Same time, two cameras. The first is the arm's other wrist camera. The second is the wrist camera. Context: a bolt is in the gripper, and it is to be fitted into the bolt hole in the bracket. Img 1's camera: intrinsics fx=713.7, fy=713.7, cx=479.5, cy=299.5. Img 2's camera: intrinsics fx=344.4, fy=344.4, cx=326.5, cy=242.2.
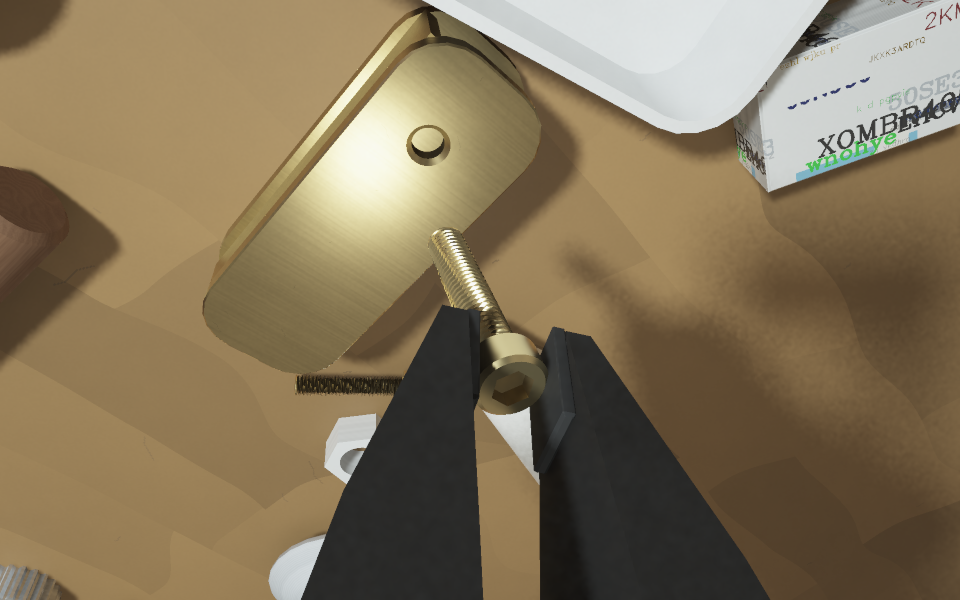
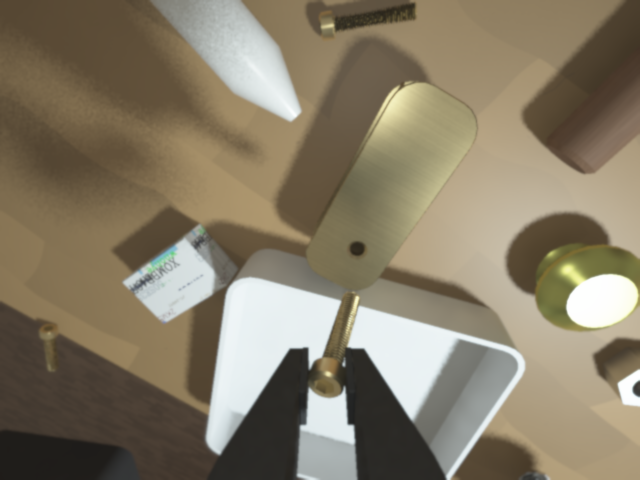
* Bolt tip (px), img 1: [445, 242]
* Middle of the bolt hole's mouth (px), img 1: [428, 145]
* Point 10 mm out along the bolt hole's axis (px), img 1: [431, 168]
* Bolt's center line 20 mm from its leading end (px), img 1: [479, 316]
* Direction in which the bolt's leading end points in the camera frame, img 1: [-0.26, -0.56, 0.79]
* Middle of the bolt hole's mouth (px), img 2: [357, 250]
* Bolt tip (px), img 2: [351, 298]
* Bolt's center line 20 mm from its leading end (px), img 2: [337, 342]
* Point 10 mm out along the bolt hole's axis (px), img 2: [356, 261]
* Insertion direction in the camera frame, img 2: [0.11, -0.42, 0.90]
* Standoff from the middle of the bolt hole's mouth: 35.2 mm
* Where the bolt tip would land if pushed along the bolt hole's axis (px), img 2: [355, 250]
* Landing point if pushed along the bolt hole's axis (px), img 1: [431, 146]
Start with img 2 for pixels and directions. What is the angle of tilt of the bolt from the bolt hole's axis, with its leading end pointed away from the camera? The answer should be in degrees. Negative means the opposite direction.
-4
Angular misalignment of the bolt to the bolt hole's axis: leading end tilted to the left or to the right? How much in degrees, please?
8° right
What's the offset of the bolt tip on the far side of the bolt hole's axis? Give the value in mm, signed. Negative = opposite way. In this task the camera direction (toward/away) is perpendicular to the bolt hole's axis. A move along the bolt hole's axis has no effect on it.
0.0
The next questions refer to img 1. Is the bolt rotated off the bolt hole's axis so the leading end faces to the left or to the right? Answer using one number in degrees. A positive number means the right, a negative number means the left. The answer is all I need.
-9
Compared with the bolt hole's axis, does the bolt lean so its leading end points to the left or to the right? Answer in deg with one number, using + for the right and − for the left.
-9
